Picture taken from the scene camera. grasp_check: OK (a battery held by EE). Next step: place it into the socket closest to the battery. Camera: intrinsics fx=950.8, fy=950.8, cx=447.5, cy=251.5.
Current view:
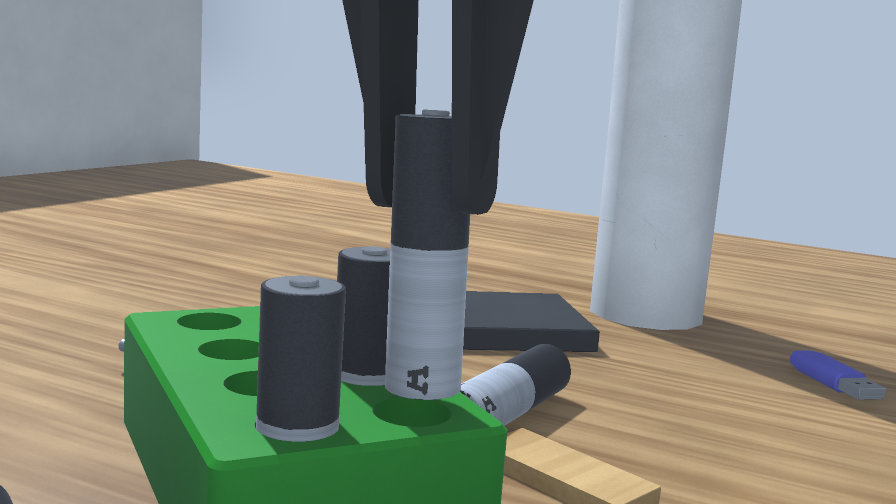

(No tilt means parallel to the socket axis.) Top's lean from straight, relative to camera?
2° away from the camera.
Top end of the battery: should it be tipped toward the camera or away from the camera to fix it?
toward
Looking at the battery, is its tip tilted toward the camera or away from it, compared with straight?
toward
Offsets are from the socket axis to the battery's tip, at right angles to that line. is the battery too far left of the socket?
no
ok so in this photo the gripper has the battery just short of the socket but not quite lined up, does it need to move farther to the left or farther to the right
farther to the left
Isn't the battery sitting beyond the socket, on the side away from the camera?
Yes
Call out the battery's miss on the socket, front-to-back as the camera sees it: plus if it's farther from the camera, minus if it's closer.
+4 mm
